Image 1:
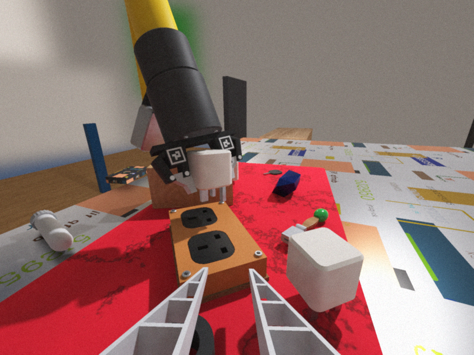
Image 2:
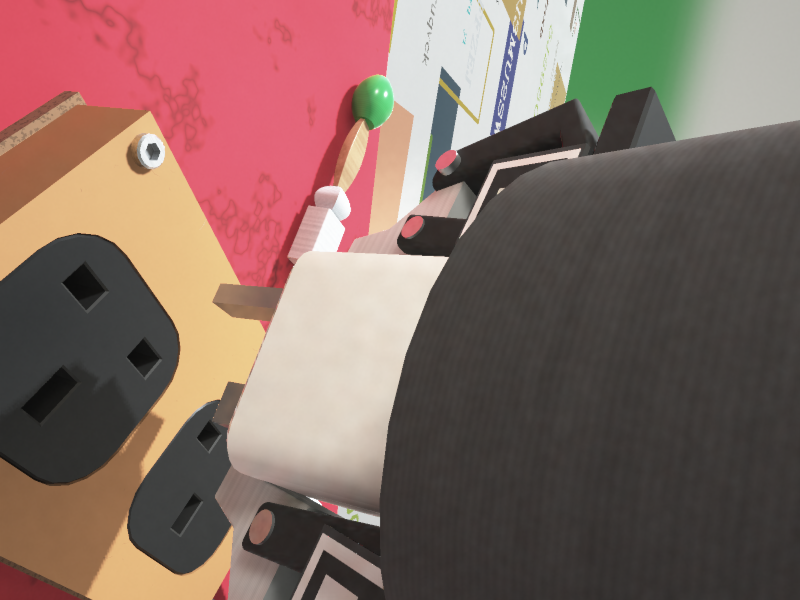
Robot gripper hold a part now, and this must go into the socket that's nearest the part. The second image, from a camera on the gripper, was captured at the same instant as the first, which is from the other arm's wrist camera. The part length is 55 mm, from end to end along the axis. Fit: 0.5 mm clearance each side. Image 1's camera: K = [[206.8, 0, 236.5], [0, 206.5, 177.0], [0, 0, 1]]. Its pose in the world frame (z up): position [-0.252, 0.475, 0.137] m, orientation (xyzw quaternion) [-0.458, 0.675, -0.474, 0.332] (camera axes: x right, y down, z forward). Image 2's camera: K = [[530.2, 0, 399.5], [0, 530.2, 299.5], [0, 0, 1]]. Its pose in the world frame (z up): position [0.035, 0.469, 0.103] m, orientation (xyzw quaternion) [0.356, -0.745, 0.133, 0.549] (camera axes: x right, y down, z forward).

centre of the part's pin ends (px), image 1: (210,200)
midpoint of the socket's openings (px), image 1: (198,216)
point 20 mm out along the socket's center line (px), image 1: (197,201)
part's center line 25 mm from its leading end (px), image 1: (209,178)
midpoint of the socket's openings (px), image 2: (82,362)
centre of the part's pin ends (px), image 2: (239,367)
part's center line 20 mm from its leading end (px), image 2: (323,381)
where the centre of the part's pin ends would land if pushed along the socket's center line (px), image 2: (152,342)
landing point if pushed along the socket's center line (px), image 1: (211,218)

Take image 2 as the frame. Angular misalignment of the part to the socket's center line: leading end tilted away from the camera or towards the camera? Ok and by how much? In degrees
5° away

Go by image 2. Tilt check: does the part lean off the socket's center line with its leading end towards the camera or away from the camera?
away

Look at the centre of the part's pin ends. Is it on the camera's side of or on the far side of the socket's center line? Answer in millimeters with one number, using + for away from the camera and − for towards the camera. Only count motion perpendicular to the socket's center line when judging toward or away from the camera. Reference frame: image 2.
+14.0

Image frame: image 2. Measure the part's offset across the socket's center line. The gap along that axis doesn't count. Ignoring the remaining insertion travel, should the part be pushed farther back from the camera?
No.

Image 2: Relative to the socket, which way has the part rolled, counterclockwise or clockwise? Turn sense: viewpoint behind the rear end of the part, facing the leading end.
counterclockwise

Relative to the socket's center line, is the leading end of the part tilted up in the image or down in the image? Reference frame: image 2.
down

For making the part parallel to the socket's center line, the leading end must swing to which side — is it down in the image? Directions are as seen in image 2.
no

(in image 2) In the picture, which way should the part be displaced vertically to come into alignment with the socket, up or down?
Down

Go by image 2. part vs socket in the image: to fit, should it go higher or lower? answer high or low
low
